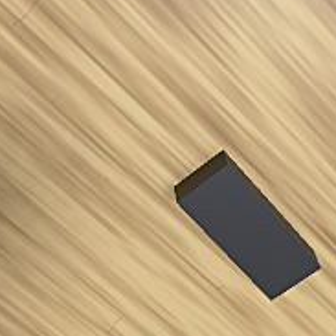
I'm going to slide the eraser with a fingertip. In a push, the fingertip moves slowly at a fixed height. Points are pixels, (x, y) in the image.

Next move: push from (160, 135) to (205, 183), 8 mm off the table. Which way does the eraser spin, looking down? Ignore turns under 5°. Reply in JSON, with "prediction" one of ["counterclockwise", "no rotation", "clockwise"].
{"prediction": "no rotation"}
